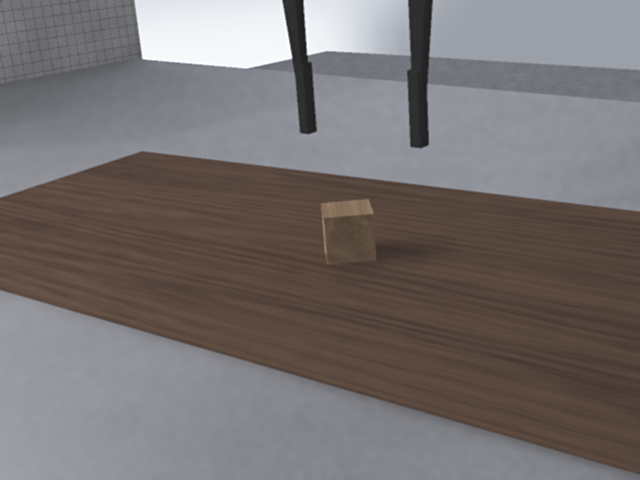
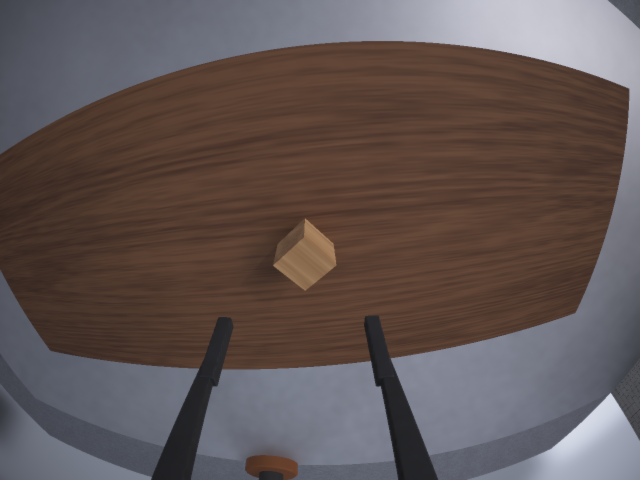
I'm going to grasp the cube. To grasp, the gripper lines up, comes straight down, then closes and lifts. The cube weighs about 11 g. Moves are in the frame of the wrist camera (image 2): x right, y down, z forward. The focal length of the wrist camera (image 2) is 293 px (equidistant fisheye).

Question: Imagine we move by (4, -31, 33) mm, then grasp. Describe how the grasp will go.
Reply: It's held firmly, and lifts cleanly.
